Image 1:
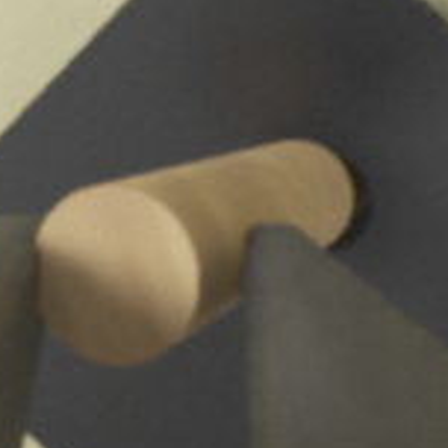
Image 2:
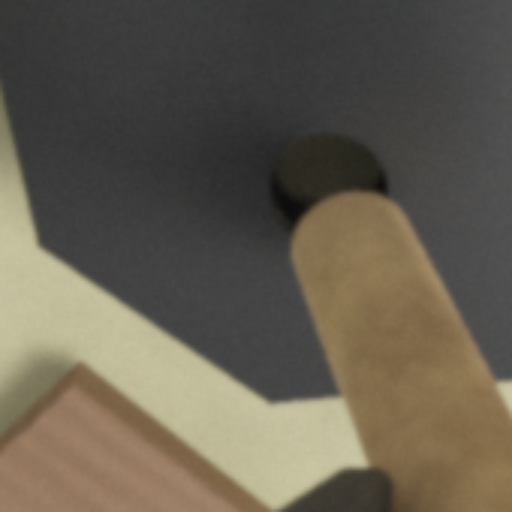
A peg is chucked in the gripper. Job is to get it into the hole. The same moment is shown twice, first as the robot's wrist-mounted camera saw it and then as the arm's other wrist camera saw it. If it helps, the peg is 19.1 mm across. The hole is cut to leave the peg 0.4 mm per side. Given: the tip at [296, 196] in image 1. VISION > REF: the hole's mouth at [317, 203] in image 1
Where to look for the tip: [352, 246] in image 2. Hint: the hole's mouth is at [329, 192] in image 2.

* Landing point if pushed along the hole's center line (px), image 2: [350, 218]
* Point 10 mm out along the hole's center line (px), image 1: [314, 219]
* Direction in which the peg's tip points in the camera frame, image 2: [-0.32, -0.57, 0.76]
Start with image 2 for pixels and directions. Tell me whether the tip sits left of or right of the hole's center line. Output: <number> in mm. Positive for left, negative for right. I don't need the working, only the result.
-3.2
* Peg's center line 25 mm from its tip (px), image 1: [255, 214]
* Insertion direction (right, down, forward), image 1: [0.19, -0.21, 0.96]
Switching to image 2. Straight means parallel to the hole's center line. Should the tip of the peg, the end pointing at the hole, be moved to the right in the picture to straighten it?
Yes
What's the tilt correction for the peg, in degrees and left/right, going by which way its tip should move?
11° right
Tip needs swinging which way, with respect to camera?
Away from the camera.
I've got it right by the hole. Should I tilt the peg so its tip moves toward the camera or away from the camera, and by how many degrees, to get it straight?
Tip away from the camera, 9°
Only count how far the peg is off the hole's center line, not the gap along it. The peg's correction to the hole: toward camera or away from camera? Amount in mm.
Toward camera, 4.7 mm.
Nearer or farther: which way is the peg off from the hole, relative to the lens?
Farther
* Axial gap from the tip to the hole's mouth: 13.0 mm
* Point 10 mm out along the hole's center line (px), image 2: [330, 212]
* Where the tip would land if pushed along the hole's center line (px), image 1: [301, 177]
